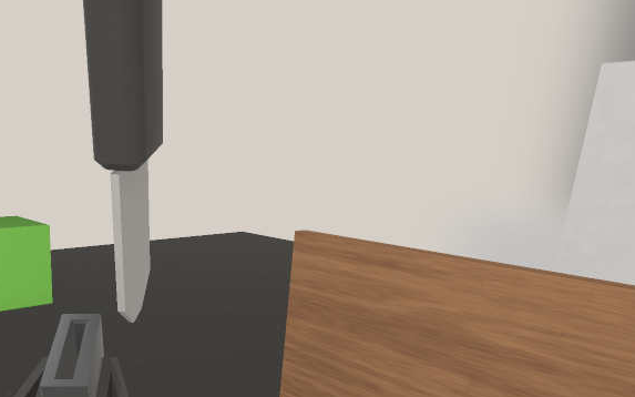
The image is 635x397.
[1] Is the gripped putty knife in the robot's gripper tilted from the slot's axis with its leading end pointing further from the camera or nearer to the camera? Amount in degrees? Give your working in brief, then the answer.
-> If it were straight, the gripped putty knife would be seen about 60° from end-on
It's seen about 59° from end-on
Its back end leans 60 - 59 = 1° nearer to the camera, so its leading end points further from the camera
Answer: Further, 1°

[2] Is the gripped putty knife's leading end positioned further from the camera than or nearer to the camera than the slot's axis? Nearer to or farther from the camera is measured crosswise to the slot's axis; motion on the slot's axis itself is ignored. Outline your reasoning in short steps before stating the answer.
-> Leading end at (135, 315), slot at (73, 346)
Gap along the axis ≈ 2.2 mm
Pushed straight in, it lands at (136, 322)
Its miss has a component of 19.9 px further from the camera
Scale that way ≈ 2.03 px/mm
Offset = 19.9 / 2.03 = 9.8 mm
Answer: Further

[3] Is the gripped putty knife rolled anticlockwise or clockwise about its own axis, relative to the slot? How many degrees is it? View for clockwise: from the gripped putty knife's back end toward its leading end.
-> Clockwise, 13°
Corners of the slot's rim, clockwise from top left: (74, 320), (85, 320), (72, 376), (58, 376)
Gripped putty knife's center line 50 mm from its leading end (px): (129, 122)
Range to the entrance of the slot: 14.8 cm
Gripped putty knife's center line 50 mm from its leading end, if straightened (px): (128, 122)
